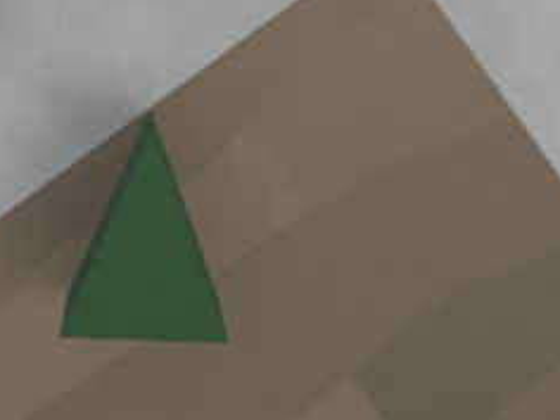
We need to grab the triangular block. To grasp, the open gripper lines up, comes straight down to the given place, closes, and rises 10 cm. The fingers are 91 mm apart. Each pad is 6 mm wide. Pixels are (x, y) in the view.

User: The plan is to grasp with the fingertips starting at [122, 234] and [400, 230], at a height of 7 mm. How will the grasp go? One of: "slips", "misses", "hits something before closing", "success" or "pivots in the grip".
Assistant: hits something before closing
